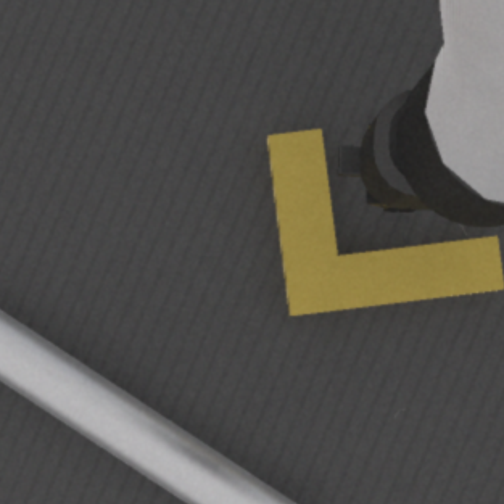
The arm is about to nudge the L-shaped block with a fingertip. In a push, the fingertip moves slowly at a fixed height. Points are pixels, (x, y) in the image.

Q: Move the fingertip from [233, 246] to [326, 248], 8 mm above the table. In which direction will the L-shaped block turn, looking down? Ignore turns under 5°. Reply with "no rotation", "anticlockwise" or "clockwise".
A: no rotation
